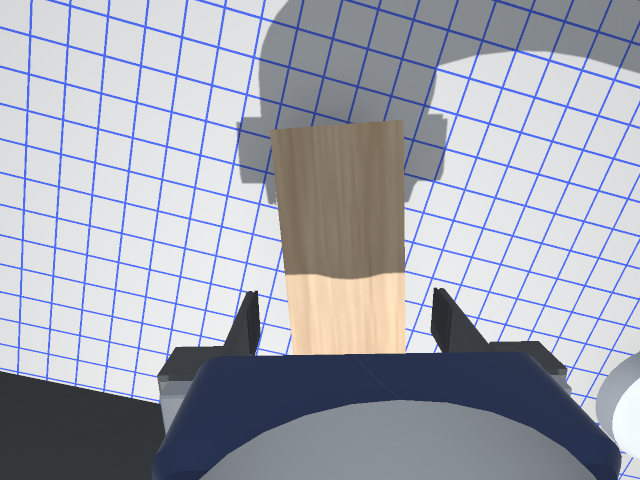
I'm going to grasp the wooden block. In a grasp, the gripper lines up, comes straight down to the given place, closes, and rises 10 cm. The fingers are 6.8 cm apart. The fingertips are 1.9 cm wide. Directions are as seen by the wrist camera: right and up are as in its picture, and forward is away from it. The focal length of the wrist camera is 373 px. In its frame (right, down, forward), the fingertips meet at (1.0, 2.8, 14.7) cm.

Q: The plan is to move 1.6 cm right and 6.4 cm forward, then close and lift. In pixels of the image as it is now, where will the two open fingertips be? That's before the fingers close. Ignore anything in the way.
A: (305, 290) and (425, 288)

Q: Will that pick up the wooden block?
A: No.

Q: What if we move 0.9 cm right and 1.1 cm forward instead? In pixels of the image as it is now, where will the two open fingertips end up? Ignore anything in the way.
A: (285, 307) and (445, 304)

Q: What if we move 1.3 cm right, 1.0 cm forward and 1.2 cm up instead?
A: (294, 279) and (455, 276)
